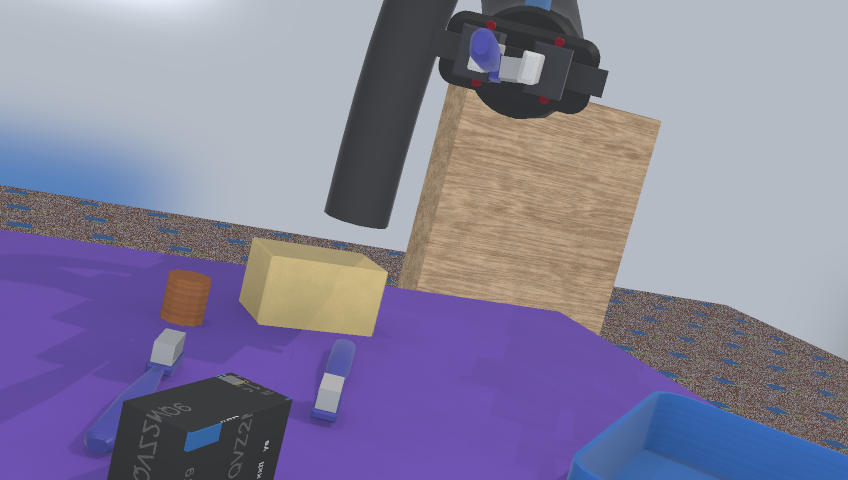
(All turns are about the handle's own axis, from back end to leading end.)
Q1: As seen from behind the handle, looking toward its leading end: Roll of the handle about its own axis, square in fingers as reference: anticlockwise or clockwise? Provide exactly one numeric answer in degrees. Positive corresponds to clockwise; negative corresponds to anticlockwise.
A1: 7

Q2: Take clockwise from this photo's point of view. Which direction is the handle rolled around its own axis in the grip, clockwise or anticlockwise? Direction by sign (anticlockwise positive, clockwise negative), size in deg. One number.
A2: 7

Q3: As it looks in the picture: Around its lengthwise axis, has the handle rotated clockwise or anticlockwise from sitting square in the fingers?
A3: anticlockwise

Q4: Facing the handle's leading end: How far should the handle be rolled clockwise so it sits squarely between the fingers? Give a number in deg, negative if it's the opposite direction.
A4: 7
